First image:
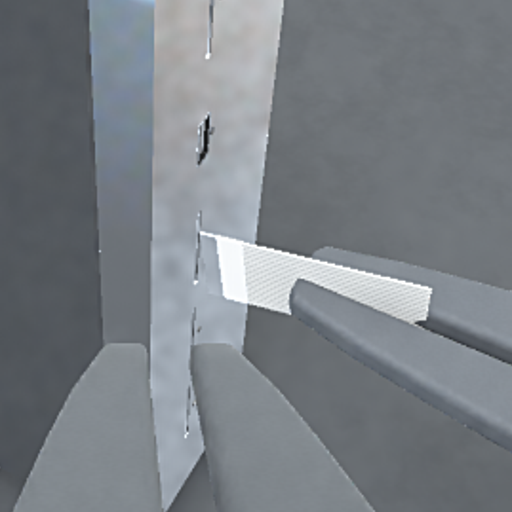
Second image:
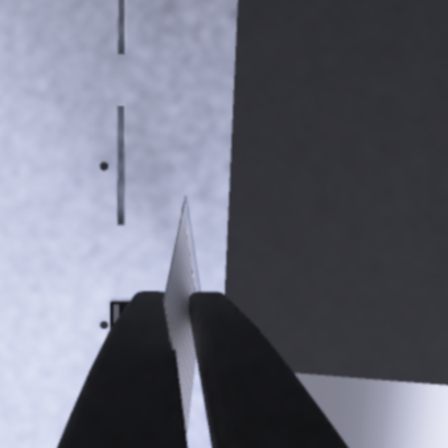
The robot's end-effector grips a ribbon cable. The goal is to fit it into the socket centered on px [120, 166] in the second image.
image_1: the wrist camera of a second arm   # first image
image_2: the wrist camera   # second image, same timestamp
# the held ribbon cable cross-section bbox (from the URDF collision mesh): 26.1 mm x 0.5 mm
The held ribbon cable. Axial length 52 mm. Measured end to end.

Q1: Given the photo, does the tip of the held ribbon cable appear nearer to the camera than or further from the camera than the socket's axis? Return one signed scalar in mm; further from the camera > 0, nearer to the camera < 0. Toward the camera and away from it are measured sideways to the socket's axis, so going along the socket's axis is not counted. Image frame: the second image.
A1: +18.5
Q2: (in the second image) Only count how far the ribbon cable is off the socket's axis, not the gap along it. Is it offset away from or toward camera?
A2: Away
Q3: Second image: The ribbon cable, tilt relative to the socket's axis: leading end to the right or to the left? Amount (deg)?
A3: 8° right
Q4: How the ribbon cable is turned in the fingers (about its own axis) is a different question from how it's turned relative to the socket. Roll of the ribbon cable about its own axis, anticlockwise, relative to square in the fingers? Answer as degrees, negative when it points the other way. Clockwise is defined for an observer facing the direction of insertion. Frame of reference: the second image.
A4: +10
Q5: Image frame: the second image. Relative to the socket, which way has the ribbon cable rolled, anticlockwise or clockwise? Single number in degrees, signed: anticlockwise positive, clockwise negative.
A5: +10
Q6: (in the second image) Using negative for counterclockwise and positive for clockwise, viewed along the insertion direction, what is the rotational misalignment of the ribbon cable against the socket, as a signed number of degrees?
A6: -10°
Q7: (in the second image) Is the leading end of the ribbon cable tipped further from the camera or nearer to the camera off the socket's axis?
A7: Nearer
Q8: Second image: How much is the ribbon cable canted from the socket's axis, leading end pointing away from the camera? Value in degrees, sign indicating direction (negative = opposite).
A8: -3
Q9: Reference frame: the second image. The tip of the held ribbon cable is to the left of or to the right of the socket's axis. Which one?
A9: Right
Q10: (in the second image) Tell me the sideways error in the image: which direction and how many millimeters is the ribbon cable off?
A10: Right, 14.0 mm
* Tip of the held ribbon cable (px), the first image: (204, 263)
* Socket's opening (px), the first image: (197, 249)
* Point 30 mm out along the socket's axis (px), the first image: (304, 294)
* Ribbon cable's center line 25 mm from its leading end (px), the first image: (307, 290)
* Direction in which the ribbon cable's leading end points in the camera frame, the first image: [-0.92, -0.25, 0.29]
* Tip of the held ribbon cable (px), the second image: (194, 251)
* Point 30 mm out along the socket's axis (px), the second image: (119, 201)
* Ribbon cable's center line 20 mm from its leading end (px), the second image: (188, 289)
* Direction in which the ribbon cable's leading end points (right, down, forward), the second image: [0.10, -0.40, 0.91]
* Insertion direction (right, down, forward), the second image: [-0.03, -0.33, 0.94]
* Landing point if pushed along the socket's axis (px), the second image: (191, 238)
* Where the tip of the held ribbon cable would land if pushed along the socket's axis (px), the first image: (168, 248)
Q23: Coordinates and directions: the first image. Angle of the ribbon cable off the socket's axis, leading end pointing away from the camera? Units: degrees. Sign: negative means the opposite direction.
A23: -1
